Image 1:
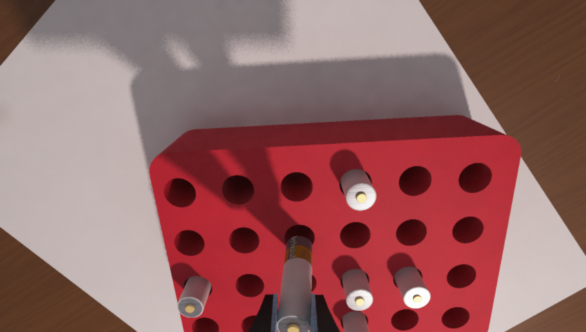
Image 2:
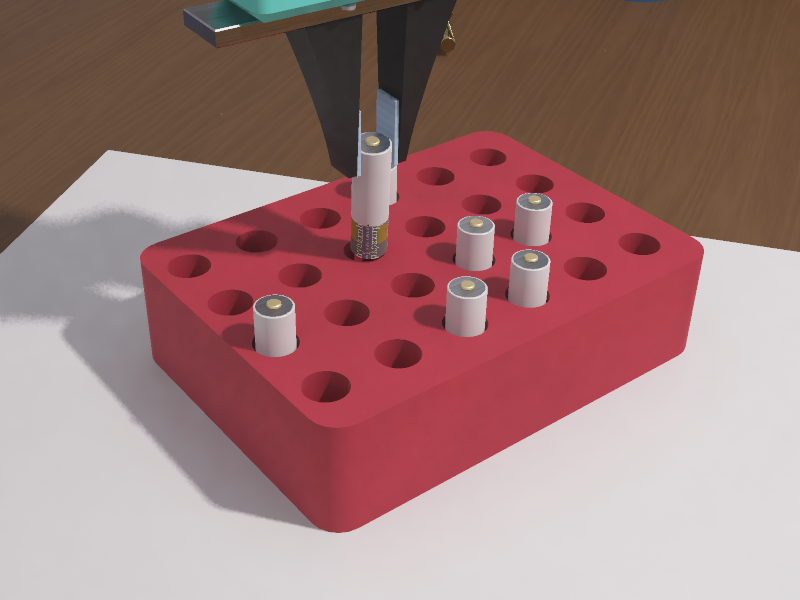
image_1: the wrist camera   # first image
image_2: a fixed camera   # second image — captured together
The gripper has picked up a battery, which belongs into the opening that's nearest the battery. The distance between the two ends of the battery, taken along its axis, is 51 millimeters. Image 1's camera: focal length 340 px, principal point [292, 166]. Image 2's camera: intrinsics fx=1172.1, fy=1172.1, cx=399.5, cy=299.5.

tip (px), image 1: [299, 245]
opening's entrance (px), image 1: [299, 237]
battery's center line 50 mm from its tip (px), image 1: [293, 327]
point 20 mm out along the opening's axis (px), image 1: [300, 260]
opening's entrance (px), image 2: [364, 250]
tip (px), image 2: [368, 247]
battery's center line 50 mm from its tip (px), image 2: [372, 142]
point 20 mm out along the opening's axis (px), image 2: [364, 206]
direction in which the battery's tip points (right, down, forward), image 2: [-0.04, 0.73, 0.68]
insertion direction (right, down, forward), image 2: [-0.02, 0.82, 0.57]
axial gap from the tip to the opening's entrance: 2.9 mm
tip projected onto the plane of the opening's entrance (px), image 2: [368, 253]
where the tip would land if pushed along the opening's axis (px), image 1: [299, 243]
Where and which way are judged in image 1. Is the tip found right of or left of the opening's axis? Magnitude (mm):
left, 0.2 mm
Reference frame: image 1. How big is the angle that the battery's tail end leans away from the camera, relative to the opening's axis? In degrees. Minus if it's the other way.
+8
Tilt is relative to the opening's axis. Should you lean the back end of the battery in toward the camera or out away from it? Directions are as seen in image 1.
toward
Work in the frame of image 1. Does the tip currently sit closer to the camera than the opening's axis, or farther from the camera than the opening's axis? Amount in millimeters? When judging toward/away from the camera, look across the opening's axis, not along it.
farther, 3.2 mm
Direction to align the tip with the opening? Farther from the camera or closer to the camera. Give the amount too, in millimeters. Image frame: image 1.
closer, 3.2 mm
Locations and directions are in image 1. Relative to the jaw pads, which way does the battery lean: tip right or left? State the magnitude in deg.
right, 4°
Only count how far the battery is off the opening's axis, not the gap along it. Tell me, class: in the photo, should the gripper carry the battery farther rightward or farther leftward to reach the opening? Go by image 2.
It should carry it farther leftward.
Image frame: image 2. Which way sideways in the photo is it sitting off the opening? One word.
right
